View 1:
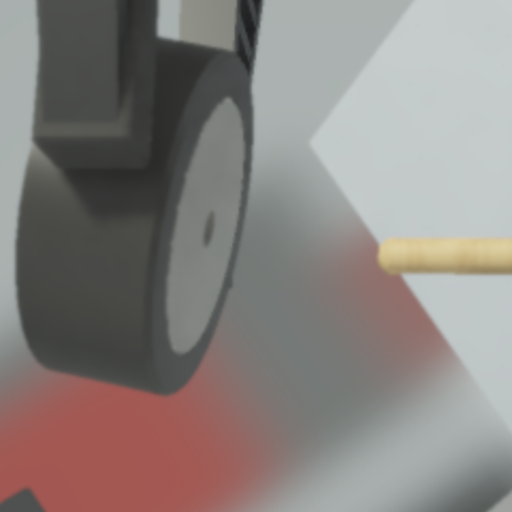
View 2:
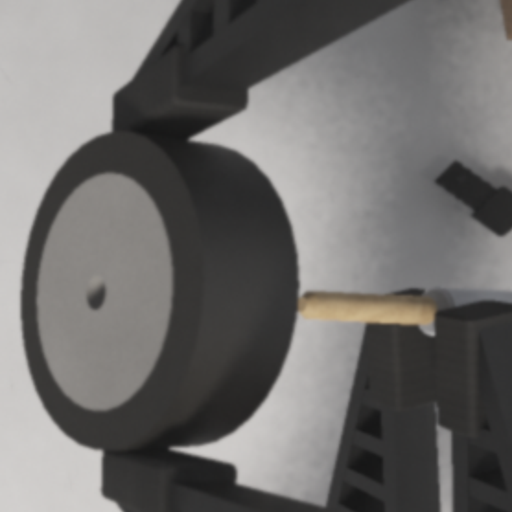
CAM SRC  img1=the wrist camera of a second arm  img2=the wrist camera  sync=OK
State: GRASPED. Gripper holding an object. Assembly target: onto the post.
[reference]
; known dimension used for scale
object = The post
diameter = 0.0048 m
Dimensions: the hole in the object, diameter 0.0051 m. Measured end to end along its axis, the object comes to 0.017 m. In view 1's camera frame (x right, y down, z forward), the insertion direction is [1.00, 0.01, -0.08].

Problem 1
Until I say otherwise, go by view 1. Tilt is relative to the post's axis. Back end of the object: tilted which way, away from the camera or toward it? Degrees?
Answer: Away from the camera, 2°
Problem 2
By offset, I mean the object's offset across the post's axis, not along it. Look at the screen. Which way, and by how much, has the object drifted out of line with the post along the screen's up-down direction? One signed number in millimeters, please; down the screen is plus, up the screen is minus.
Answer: -3.4 mm
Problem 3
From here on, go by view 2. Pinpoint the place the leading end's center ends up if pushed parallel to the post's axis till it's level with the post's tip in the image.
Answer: (315,303)
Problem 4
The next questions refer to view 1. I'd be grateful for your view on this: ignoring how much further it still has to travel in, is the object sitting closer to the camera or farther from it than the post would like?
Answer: farther
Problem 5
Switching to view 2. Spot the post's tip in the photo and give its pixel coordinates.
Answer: (301,304)
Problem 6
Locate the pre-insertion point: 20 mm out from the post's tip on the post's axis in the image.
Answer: (191,299)
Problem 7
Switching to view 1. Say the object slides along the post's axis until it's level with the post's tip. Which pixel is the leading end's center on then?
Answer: (379,230)
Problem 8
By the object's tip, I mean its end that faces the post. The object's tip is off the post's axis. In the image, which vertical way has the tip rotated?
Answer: Down
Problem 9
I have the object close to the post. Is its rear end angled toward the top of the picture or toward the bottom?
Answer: Top
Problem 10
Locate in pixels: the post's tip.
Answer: (379,256)
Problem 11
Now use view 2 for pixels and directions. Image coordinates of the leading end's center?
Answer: (184,297)
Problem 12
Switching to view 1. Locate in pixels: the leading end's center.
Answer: (209,229)
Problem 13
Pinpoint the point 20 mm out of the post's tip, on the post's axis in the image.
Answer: (231,255)
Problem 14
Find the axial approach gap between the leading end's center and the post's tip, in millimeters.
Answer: 23.1
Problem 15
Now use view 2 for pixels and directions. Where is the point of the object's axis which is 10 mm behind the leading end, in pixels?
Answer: (132,294)
